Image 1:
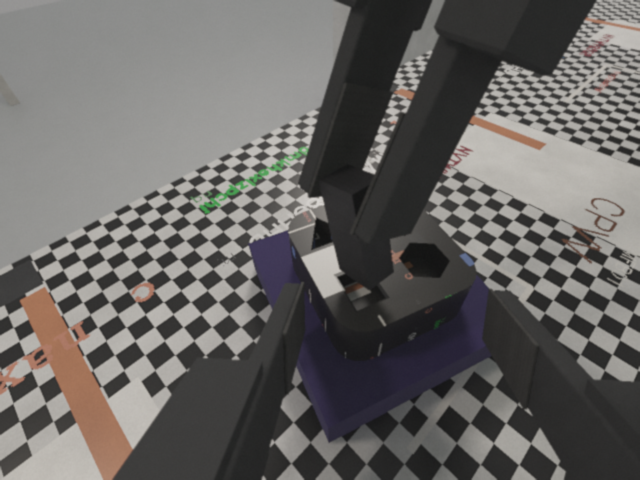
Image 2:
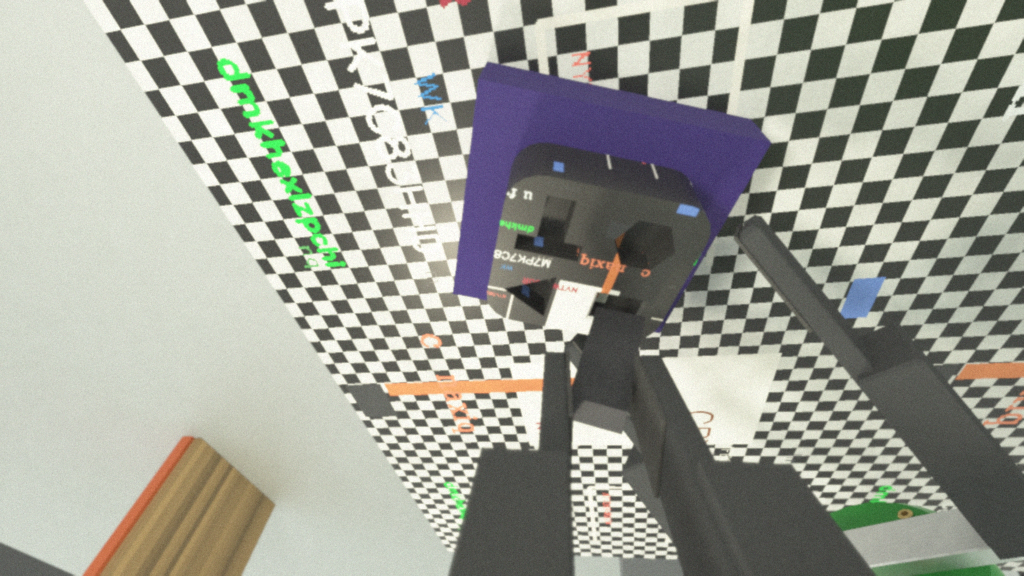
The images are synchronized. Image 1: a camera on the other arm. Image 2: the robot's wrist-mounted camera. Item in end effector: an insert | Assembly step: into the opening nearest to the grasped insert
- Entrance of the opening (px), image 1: (360, 285)
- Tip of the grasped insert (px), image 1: (365, 270)
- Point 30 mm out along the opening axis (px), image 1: (365, 235)
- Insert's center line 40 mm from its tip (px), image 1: (349, 178)
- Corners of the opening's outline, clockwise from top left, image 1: (336, 275), (363, 264), (386, 296), (357, 309)
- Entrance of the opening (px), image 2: (615, 310)
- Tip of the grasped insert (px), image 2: (619, 324)
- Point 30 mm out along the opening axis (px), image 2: (623, 372)
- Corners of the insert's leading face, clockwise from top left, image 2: (596, 306), (645, 316), (640, 340), (594, 330)
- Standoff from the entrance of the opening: 9.1 mm
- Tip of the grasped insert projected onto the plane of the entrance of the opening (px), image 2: (616, 307)
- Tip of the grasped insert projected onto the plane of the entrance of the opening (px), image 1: (364, 284)
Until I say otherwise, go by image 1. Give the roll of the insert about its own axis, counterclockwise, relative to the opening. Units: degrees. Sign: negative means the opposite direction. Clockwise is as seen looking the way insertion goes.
13
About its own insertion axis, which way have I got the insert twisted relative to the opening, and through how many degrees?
Counterclockwise, through 13 degrees.
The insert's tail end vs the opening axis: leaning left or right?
Left
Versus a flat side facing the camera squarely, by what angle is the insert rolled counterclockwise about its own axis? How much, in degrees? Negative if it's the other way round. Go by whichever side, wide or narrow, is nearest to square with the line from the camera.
35
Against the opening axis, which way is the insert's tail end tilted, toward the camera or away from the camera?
Away
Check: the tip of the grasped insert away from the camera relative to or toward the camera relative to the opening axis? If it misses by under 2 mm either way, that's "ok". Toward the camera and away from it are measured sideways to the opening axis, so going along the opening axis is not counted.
ok
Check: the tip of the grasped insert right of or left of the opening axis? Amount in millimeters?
Right, 1.4 mm
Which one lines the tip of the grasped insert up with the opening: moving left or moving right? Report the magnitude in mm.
Left, 1.4 mm
